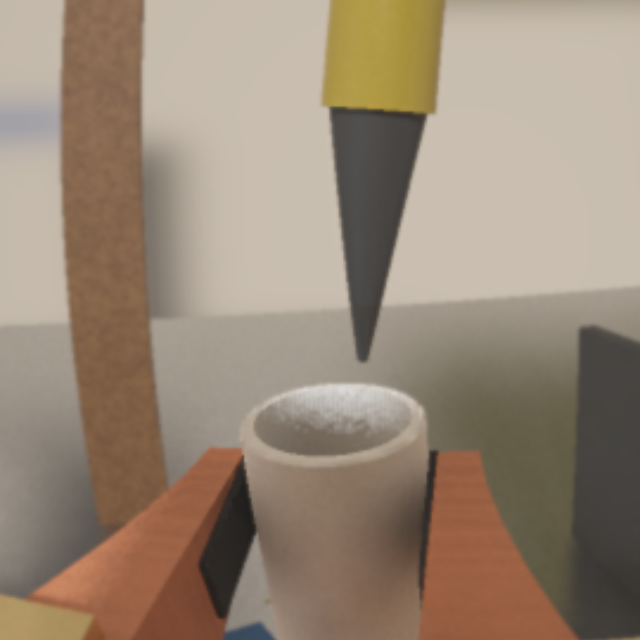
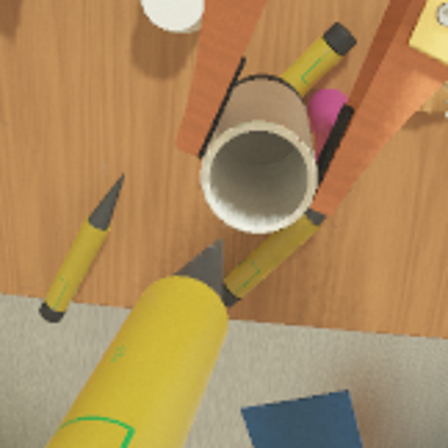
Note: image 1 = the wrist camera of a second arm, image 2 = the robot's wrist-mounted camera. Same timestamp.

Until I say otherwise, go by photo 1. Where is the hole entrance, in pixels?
(332, 418)

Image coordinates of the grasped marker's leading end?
(362, 360)

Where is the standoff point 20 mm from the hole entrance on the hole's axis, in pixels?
(318, 254)

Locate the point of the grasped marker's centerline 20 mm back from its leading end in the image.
(370, 214)

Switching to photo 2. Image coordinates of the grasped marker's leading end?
(220, 241)

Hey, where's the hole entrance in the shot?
(258, 179)

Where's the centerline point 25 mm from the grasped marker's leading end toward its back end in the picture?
(193, 296)

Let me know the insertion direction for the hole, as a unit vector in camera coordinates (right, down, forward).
[0.10, -0.34, 0.93]

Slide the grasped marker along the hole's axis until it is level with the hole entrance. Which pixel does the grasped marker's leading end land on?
(220, 237)

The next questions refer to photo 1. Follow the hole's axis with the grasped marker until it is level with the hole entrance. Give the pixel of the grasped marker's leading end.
(363, 374)

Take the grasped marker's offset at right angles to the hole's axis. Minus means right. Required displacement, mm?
4 mm

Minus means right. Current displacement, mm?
-4 mm

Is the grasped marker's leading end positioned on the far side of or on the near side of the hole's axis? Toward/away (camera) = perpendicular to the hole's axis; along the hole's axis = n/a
Far side
